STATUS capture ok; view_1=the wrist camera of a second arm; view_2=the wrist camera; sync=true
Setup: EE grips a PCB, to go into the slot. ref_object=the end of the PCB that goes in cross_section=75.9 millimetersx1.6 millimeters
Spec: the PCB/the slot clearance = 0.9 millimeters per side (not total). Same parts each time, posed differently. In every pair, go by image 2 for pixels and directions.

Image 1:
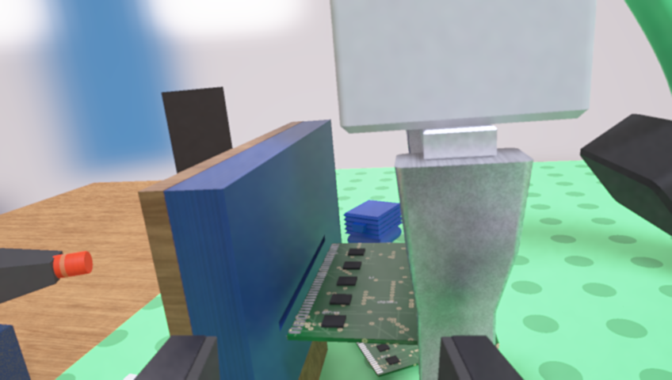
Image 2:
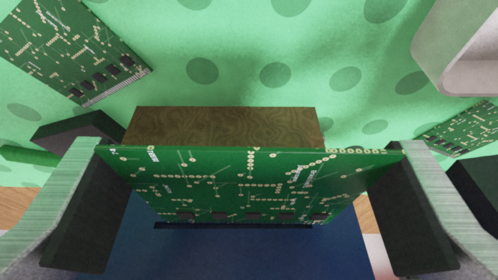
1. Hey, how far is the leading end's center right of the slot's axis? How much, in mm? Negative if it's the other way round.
6.9
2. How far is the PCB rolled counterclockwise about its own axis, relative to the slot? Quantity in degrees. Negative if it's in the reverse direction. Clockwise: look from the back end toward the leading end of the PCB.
-1
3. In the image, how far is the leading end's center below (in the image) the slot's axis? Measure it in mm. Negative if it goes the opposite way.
-0.4
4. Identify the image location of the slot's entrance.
[233, 225]

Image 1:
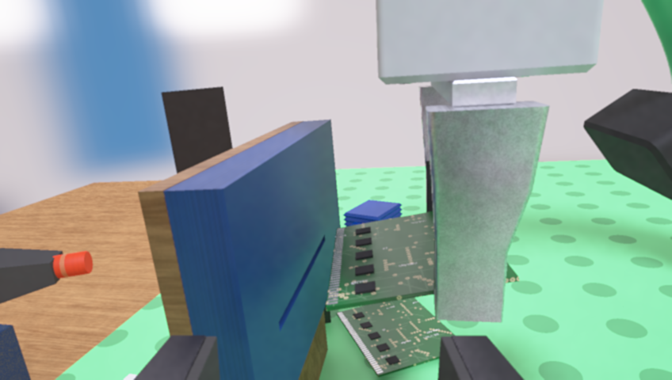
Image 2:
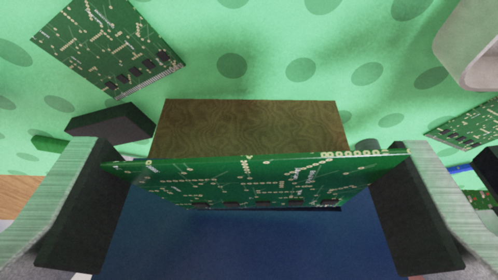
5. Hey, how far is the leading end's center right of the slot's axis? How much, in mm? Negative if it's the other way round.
-4.5
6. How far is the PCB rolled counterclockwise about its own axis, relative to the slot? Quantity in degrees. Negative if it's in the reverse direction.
0
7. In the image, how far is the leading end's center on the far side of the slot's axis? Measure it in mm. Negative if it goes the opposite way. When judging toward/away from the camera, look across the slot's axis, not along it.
-3.8
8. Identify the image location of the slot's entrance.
[269, 207]

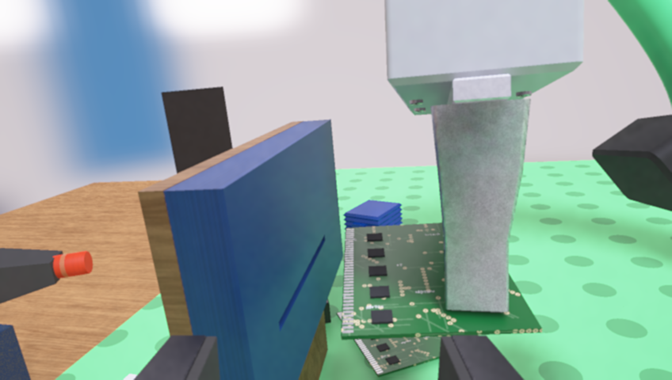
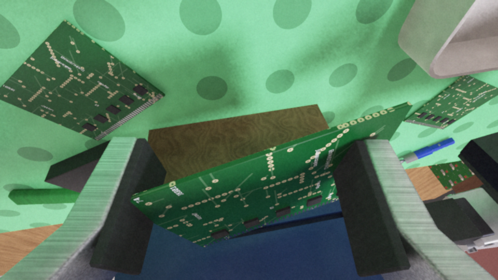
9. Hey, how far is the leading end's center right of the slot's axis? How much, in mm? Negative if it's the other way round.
0.7
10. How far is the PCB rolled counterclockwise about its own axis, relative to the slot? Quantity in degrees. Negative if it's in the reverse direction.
7
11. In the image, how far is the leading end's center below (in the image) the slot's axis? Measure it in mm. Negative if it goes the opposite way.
0.2
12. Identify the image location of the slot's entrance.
[275, 226]

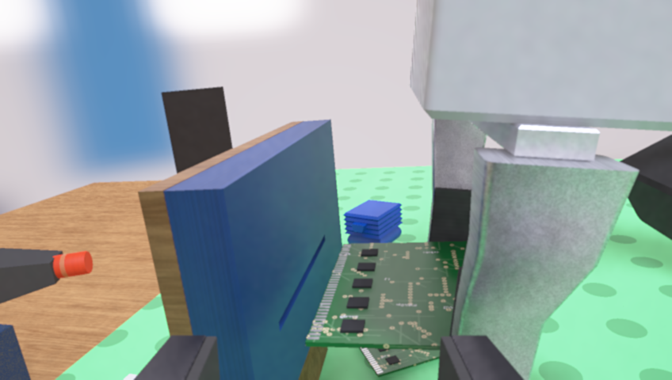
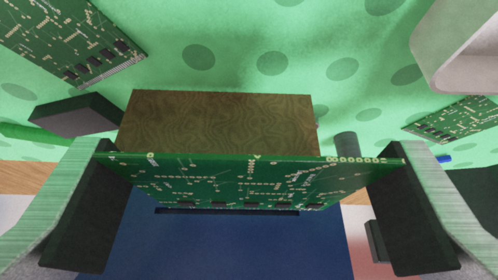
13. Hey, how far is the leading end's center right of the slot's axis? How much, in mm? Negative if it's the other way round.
9.6
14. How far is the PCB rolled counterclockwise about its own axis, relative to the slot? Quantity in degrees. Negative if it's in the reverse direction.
0
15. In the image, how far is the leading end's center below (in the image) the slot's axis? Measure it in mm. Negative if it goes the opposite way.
0.1
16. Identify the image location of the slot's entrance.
[227, 211]
